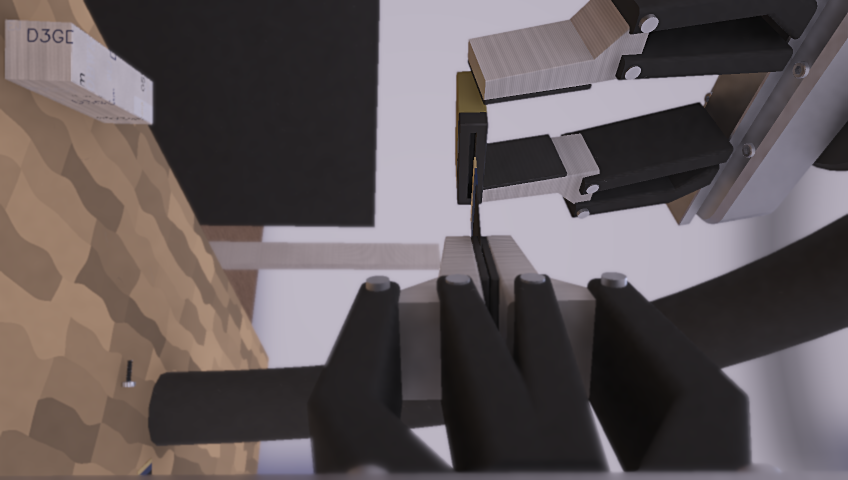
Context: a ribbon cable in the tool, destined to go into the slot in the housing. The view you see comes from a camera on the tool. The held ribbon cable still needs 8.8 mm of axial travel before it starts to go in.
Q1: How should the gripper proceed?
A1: It's lined up and straight, so slide it straight in.

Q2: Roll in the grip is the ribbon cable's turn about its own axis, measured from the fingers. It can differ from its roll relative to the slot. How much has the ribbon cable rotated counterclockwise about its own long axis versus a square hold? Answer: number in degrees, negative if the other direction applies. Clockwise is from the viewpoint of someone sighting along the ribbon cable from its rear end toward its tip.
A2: 0

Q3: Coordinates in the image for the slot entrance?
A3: (471, 168)

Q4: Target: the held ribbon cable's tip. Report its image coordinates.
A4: (472, 190)

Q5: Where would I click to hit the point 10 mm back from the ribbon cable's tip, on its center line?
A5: (474, 217)

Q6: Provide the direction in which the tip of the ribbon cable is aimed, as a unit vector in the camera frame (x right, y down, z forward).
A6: [0.00, -0.82, 0.58]

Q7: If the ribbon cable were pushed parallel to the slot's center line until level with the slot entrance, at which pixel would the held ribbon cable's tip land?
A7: (471, 168)

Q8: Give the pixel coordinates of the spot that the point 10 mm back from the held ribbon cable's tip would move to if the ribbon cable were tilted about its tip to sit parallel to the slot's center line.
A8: (474, 217)
